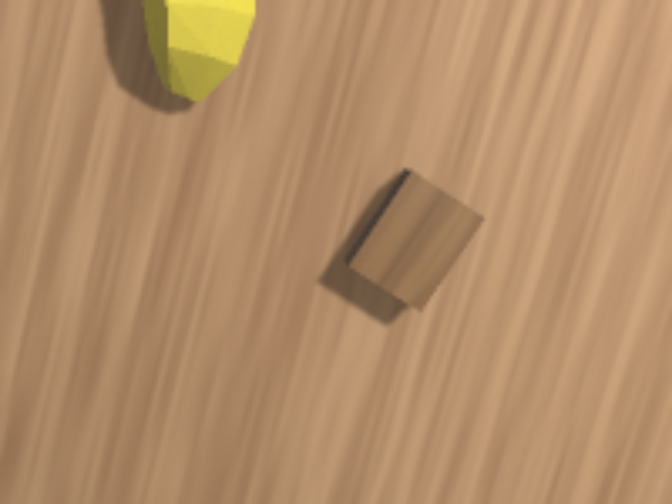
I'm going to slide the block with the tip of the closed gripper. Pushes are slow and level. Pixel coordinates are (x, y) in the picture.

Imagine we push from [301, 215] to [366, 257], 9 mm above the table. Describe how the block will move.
It slides, and turns counterclockwise by about 15° (seen from above).
